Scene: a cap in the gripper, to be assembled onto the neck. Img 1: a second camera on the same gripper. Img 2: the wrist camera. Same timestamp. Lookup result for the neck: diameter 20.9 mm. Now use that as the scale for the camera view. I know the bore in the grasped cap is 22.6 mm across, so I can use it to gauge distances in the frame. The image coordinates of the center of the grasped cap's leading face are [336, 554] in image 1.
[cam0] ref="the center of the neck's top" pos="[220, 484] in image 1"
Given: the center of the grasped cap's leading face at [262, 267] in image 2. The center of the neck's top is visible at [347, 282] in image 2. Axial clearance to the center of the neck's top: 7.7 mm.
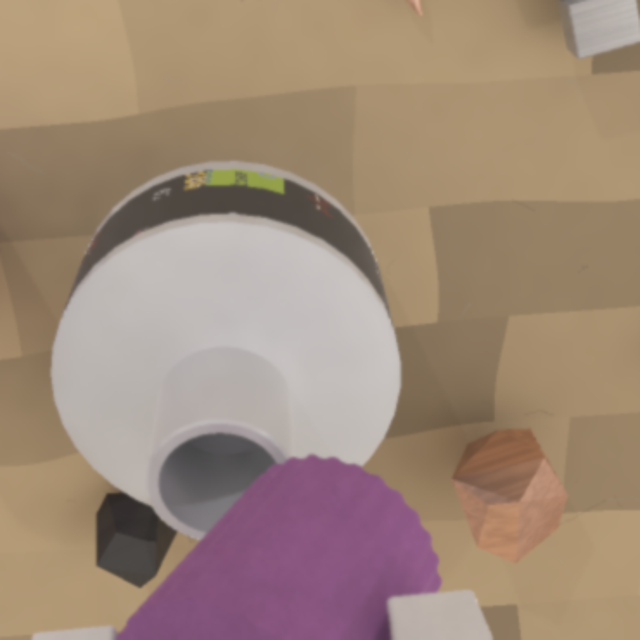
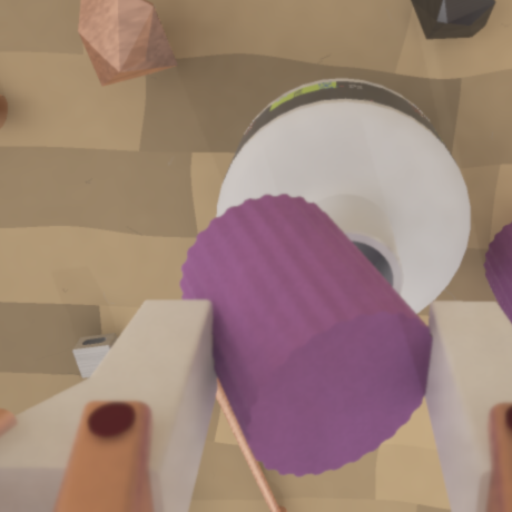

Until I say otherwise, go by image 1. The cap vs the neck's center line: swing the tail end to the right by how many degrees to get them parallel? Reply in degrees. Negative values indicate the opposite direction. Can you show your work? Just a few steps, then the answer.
Leading end at [336, 554]
10 mm back along its center line: [305, 599]
If it were straight, that would be at [342, 612]
The difference has a component of 36.3 px to the left
At about 8.1 px/mm, that's 36.3 / 8.1 = 4.5 mm
Its tail end leans asin(4.5 / 10) = 27° that way, so its leading end points to the right
Answer: +27

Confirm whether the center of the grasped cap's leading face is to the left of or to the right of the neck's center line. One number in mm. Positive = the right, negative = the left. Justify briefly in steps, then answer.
Leading end at [336, 554], neck at [220, 484]
Gap along the axis ≈ 7.7 mm
Pushed straight on, it lands at [332, 514]
Its miss has a component of 111.7 px to the right
Scale that way ≈ 7.21 px/mm
Offset = 111.7 / 7.21 = 15.5 mm
Answer: +15.5

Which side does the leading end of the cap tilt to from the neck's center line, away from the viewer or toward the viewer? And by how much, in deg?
Away, 7°

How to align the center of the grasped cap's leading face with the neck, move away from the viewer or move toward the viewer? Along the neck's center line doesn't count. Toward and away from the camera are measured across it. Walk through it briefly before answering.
Image 1: leading end at [336, 554], neck at [220, 484]
Image 2: leading end at [262, 267], neck at [347, 282]
Let g be the gap along the axis, d the offset away from image 1's camera, and s the offset to the right in image 1
s ≈ 15.5 mm
In image 1 it looks 8.1 mm out along the axis: 0.63 g + 0.78 d - 0.07 s = 8.1
In image 2 it looks -3.5 mm out along the axis: 0.48 g - 0.86 d - 0.16 s = -3.5
Solving: g = 7.8 mm, d = 5.5 mm
Answer: Toward
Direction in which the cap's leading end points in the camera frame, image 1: [0.45, -0.23, 0.86]
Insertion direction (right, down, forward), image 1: [0.00, -0.36, 0.93]
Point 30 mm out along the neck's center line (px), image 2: [354, 384]
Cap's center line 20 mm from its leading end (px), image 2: [312, 343]
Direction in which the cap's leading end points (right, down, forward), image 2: [-0.43, -0.48, 0.76]
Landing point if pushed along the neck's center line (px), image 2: [266, 247]

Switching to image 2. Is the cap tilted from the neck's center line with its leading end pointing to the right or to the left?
Left

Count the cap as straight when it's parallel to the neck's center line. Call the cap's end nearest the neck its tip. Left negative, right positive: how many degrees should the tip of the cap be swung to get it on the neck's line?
26°
